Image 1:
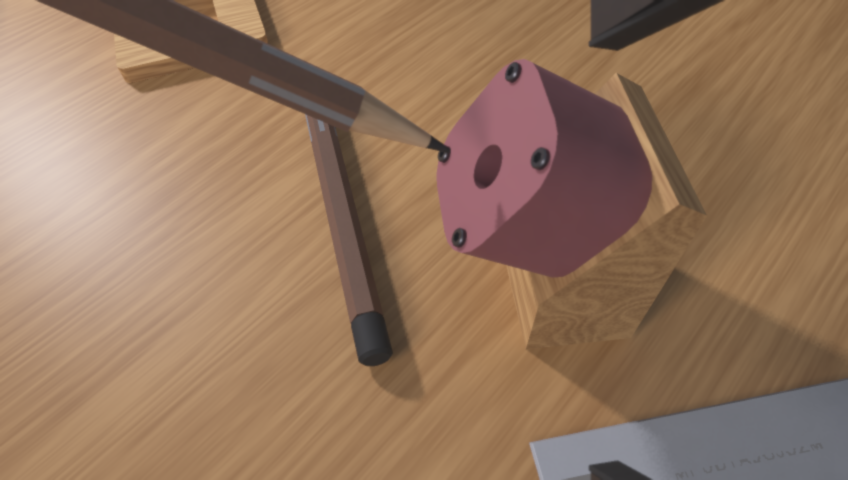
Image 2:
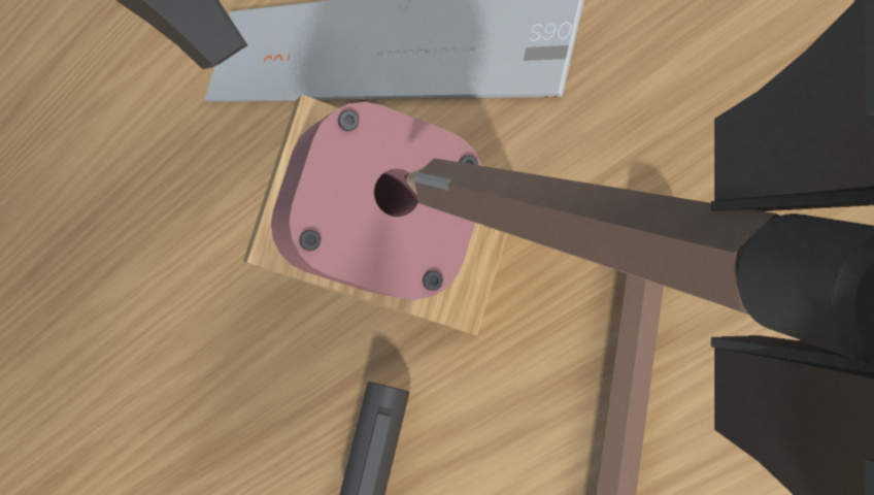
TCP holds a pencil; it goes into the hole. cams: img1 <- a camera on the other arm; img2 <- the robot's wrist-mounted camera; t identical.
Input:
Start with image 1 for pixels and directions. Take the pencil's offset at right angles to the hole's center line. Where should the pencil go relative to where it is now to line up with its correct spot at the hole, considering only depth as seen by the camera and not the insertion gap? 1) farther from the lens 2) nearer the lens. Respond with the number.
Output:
1
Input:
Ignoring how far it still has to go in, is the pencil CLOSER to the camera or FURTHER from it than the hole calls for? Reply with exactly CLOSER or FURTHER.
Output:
CLOSER
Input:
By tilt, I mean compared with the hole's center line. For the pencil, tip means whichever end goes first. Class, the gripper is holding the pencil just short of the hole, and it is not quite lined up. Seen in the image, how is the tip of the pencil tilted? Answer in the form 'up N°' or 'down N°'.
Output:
down 3°
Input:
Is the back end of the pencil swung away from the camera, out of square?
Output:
Yes
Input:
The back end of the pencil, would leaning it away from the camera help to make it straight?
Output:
No
